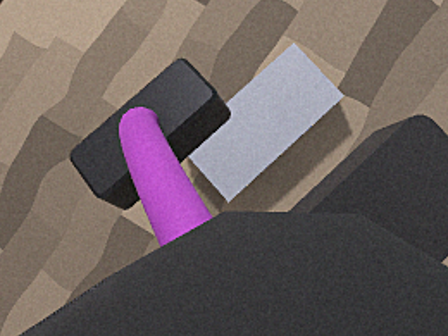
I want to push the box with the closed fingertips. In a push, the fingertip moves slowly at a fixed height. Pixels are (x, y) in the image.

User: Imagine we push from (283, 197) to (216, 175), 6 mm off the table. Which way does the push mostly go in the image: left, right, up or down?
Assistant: left

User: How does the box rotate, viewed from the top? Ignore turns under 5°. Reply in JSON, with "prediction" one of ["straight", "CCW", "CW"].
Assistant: {"prediction": "CW"}
